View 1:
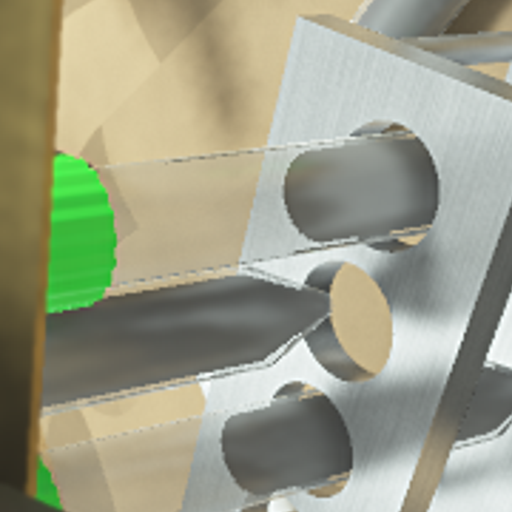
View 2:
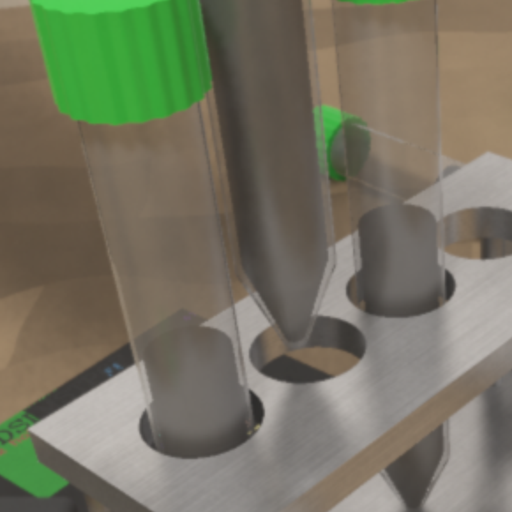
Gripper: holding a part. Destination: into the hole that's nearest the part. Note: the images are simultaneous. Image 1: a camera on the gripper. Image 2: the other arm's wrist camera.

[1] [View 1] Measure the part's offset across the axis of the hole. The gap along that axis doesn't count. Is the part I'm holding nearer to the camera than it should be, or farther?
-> It's nearer than it should be.
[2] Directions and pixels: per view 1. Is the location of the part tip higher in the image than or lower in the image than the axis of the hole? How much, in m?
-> Higher, 0.0032 m
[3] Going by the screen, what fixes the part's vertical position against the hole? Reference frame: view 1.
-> Bring it lower
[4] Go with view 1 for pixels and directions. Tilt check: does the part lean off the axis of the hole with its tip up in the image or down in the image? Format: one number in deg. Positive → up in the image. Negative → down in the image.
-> 0
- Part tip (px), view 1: x=324, y=303
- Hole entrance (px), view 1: x=343, y=321
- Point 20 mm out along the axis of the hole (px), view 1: x=235, y=343
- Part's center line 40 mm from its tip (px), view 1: x=91, y=347
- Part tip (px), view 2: x=295, y=340
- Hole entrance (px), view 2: x=307, y=348
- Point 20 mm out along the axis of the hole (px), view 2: x=293, y=235
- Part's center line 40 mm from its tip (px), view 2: x=262, y=88
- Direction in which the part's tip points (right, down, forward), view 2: [0.05, 0.74, 0.67]
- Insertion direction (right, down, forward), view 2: [0.05, 0.74, 0.67]
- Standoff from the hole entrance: 0.0037 m
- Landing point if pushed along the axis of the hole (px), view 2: x=298, y=360
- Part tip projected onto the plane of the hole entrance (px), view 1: x=343, y=299
